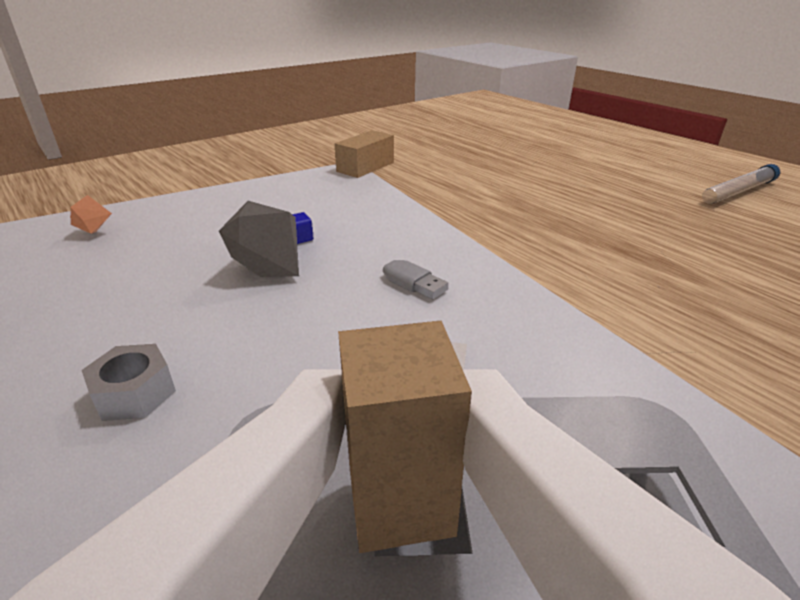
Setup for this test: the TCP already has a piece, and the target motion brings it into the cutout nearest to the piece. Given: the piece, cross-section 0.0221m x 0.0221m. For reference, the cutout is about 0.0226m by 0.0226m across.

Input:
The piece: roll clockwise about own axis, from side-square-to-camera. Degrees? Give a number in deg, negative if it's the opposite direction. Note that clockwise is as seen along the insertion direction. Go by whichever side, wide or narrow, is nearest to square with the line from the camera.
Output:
-10.2
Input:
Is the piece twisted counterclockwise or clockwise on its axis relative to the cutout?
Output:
Counterclockwise
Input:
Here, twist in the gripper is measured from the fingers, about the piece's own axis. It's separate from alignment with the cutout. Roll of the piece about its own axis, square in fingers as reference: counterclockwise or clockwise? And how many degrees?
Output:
Counterclockwise, 10.2 deg
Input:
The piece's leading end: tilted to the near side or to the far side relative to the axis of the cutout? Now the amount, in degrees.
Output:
Near side, 0.9 deg
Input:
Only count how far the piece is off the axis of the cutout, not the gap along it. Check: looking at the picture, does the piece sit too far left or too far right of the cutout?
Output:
Too far left
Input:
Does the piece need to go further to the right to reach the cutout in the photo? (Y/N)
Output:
Y
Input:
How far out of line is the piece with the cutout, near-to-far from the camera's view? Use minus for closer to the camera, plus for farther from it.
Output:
-1.1 mm
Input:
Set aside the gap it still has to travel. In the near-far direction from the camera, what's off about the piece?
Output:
It's too near the camera.
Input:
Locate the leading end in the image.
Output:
(399, 501)
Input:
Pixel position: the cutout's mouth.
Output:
(420, 510)
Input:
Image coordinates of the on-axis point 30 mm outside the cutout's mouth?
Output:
(425, 426)
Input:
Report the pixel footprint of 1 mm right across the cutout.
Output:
4.1
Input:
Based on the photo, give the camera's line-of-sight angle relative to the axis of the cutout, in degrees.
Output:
33.4 deg
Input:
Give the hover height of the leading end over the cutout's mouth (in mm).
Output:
4.7 mm
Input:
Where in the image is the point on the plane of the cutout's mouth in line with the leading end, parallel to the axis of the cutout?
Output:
(399, 513)
